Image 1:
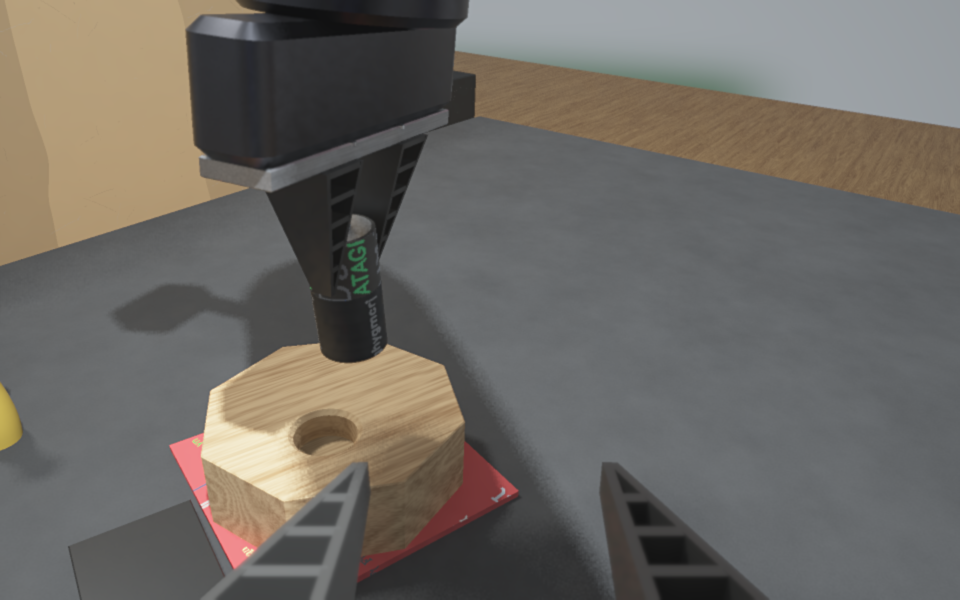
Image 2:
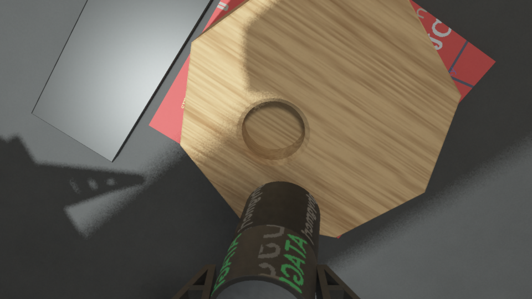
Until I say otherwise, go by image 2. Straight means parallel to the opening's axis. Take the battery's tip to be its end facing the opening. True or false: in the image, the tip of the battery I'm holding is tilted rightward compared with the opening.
True
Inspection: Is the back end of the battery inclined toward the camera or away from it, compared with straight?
The back end is inclined 2° toward the camera.
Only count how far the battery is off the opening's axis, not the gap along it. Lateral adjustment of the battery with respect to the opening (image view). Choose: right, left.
Left
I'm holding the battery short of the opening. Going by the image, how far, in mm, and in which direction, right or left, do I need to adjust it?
6.6 mm, left
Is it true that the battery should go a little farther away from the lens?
No
